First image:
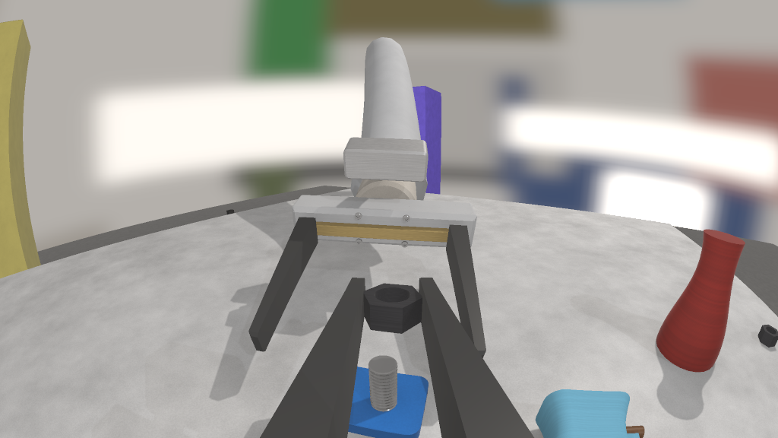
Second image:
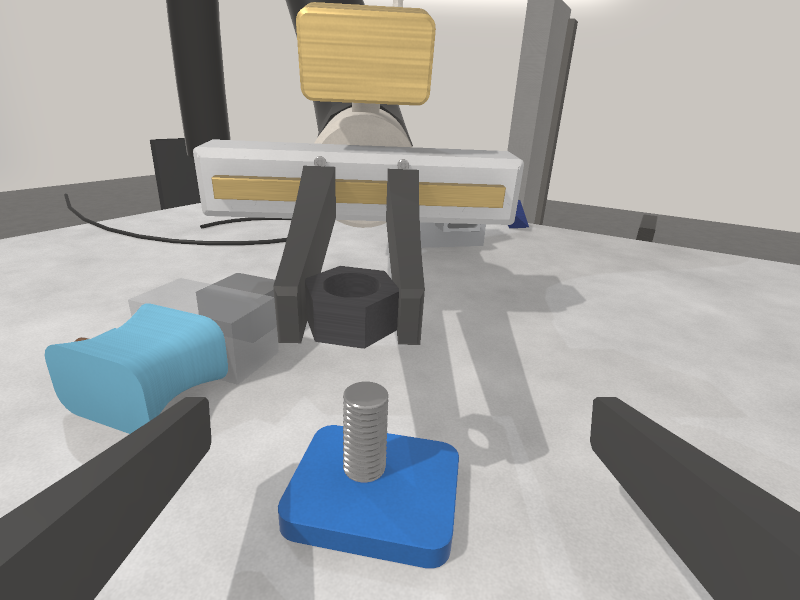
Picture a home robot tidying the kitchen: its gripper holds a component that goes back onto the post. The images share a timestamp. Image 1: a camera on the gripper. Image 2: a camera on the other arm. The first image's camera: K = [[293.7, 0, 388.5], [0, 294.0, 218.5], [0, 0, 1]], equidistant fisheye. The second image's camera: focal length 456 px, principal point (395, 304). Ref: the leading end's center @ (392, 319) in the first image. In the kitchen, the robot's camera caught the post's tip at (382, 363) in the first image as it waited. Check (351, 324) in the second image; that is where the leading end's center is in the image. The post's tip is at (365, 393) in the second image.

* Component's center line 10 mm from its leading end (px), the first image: (392, 295)
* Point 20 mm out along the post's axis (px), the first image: (382, 323)
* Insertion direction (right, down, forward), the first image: [0.00, 0.97, 0.24]
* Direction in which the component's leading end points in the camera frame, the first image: [0.00, 0.98, 0.17]
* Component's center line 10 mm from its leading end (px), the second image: (351, 285)
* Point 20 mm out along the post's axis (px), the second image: (367, 323)
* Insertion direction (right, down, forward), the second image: [-0.04, 0.91, 0.40]
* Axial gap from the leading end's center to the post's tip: 21 mm
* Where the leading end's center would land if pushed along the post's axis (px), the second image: (351, 398)
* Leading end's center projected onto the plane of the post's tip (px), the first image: (392, 360)

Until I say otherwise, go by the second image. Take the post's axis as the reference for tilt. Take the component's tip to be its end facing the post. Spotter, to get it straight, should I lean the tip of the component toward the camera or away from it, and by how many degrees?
Toward the camera, 4°

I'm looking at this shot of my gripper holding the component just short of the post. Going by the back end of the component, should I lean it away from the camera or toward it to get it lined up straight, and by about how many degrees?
Away from the camera, 4°

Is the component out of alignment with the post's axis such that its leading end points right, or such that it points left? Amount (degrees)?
0°

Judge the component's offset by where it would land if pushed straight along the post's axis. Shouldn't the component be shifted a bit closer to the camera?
No

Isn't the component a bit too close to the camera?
Yes

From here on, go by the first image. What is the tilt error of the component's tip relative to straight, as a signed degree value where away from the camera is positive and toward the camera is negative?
-4°

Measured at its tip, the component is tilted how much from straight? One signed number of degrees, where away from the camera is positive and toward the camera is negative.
-4°
